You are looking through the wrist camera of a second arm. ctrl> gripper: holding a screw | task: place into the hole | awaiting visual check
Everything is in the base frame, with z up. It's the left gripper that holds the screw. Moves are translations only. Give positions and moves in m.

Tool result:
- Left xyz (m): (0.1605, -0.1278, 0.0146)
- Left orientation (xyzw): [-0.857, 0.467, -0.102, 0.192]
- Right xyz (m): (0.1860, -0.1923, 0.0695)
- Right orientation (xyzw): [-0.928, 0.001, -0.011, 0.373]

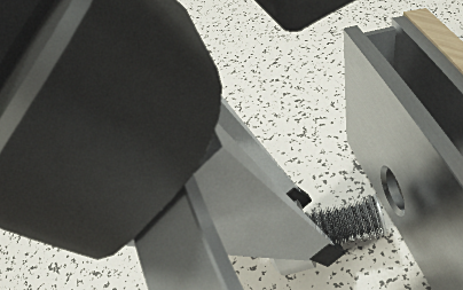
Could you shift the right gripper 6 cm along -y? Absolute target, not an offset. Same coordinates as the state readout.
(0.1860, -0.2523, 0.0695)
